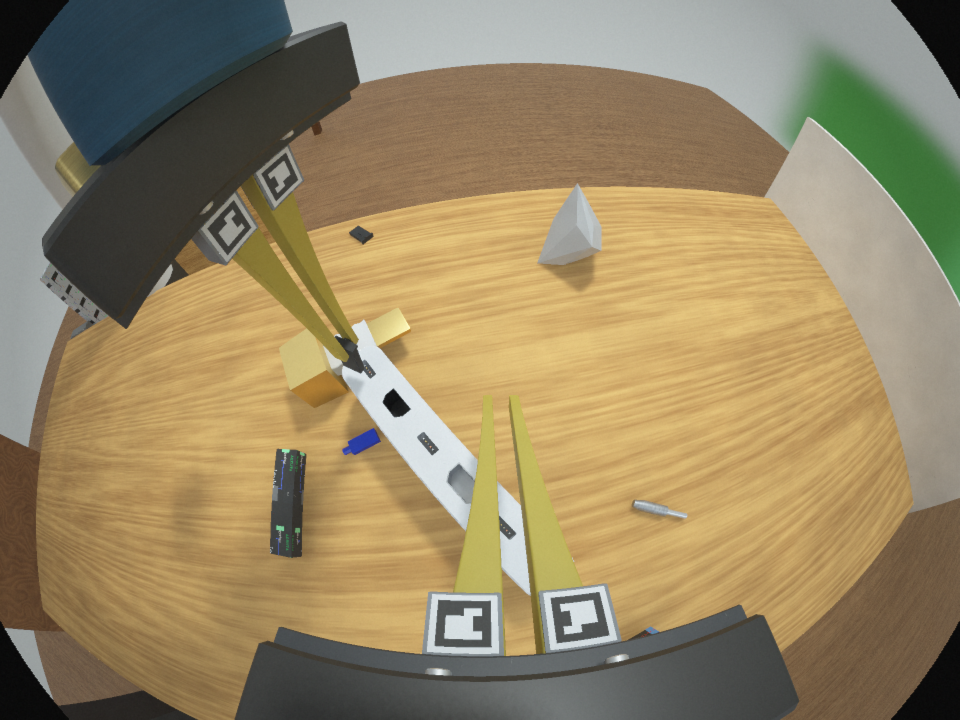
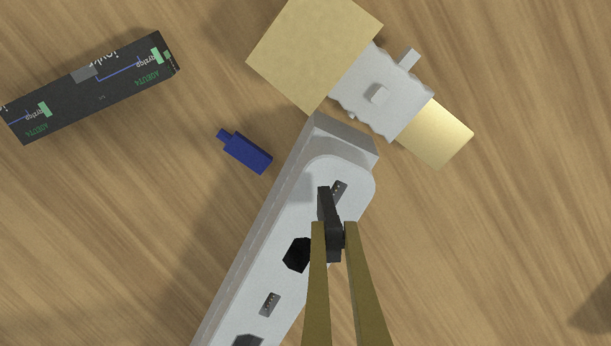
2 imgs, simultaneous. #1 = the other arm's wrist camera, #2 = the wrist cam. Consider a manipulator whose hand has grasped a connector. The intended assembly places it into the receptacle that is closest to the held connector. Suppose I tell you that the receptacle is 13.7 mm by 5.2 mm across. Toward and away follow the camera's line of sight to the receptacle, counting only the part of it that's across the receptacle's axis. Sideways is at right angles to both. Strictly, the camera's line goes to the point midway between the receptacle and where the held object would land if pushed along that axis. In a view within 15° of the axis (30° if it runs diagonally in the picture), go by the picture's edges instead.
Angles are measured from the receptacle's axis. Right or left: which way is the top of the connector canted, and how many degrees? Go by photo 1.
Right, 8 degrees
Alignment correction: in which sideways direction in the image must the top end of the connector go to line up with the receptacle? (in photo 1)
Left
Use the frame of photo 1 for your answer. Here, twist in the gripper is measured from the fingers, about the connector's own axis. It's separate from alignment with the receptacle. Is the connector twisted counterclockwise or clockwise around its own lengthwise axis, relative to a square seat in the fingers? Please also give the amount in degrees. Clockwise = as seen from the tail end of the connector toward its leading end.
0 degrees
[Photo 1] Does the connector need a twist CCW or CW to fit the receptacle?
It needs a 26° twist CW.
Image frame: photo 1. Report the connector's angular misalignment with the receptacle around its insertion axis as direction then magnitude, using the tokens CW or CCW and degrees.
CCW 26
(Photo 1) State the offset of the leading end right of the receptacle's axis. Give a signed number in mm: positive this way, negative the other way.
-6
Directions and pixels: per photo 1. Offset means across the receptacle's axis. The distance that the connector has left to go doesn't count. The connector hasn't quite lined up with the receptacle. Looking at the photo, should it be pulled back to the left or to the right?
It should be pulled back to the right.
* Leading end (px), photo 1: (354, 367)
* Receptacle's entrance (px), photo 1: (367, 368)
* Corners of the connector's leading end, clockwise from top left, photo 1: (347, 359), (365, 368), (361, 374), (343, 365)
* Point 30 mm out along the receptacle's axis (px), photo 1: (349, 345)
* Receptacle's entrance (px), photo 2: (333, 196)
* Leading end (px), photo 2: (323, 200)
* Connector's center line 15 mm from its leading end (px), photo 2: (329, 225)
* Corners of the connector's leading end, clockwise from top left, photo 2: (317, 185), (329, 185), (328, 214), (316, 215)
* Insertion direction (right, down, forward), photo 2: [0.00, -0.43, 0.90]
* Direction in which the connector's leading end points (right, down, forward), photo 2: [-0.11, -0.52, 0.85]
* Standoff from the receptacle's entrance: 9 mm
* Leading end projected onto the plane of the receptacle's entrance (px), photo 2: (322, 188)
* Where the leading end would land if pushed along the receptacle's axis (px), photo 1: (359, 373)
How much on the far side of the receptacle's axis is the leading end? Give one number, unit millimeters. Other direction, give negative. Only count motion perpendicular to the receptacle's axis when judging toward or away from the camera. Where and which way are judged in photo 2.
-4
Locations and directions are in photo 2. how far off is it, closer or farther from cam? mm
closer, 4 mm
